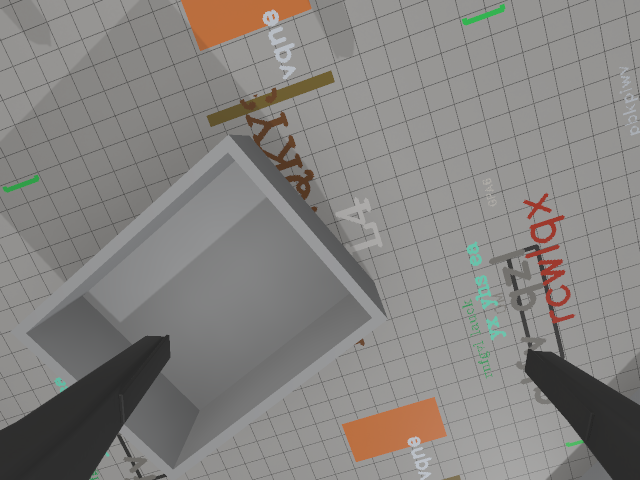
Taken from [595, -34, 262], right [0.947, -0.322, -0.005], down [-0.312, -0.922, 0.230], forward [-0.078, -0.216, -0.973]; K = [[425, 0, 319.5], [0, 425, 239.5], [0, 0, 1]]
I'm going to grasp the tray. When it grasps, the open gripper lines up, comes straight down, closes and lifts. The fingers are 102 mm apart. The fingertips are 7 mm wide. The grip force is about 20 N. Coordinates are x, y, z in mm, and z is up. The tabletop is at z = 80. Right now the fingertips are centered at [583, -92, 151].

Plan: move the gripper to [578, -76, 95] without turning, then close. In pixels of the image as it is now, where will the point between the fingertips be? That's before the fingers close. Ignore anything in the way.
[317, 254]

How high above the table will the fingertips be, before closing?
15 mm

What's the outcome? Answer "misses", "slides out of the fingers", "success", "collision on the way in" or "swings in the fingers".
success
